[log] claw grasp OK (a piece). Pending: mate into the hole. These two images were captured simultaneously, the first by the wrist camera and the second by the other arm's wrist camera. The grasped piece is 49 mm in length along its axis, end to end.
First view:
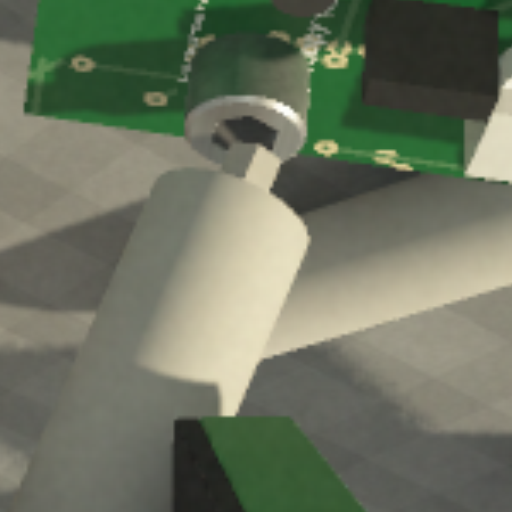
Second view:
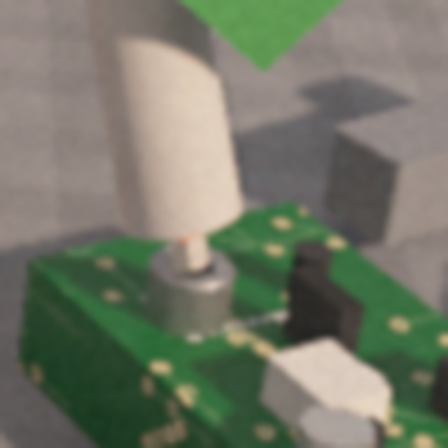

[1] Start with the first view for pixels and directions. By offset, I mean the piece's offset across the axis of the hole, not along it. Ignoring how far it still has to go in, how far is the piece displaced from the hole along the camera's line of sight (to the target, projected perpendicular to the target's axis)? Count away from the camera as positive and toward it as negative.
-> +1 mm
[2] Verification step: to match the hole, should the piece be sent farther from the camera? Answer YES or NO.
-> NO
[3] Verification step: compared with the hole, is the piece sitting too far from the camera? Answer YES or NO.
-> YES
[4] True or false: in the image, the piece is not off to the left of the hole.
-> True
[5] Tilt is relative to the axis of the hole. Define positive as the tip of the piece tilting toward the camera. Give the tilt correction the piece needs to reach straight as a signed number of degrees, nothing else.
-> -7.6
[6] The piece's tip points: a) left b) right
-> b
